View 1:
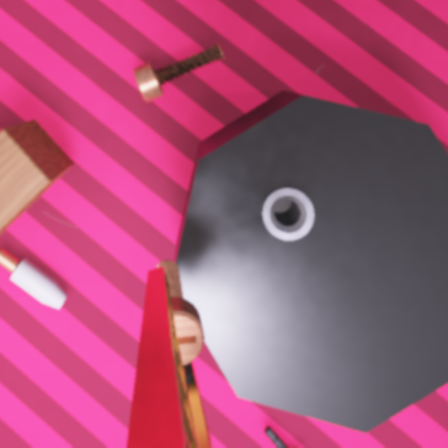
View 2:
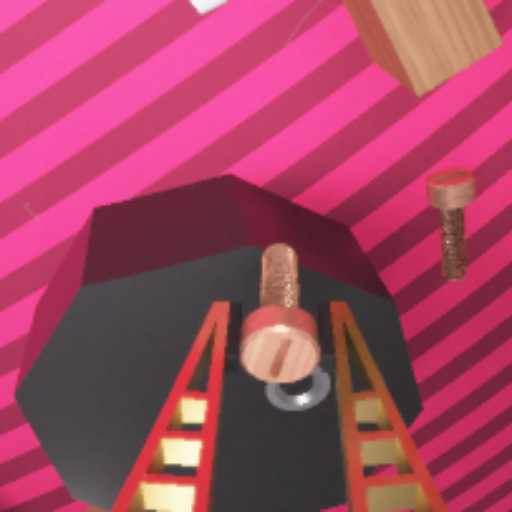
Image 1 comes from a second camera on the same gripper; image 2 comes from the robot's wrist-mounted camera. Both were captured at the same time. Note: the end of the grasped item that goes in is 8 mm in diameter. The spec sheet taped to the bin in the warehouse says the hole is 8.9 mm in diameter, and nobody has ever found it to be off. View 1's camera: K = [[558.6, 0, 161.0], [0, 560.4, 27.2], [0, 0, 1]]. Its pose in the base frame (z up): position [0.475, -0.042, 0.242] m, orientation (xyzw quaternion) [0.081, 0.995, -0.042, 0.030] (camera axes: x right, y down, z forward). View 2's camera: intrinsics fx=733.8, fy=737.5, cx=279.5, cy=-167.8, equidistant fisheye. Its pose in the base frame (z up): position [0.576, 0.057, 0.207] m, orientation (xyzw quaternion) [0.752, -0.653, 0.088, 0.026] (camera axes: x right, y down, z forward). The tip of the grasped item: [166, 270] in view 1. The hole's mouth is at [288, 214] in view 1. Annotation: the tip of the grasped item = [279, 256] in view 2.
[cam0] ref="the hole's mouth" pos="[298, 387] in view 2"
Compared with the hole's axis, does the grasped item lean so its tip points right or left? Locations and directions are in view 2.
right
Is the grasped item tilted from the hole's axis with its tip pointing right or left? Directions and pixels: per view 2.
right
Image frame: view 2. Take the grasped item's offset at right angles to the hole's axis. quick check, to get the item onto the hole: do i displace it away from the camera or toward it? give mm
away from the camera, 43.6 mm
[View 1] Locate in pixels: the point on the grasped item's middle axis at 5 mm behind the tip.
[167, 278]
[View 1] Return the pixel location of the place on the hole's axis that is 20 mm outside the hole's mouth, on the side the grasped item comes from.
[299, 231]
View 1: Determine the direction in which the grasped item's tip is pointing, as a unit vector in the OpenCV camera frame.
[-0.06, -0.06, 1.00]
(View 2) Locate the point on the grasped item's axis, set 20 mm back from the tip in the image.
[279, 306]
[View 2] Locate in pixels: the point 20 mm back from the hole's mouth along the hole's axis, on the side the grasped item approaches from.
[314, 434]
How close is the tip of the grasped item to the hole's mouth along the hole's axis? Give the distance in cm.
0.36 cm
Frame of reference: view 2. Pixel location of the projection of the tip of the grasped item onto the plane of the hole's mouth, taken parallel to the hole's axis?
[277, 250]
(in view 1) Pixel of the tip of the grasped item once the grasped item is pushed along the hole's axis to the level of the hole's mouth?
[167, 267]
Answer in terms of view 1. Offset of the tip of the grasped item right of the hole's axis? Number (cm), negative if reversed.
-4.27
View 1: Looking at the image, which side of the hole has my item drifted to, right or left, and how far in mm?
Left, 42.7 mm
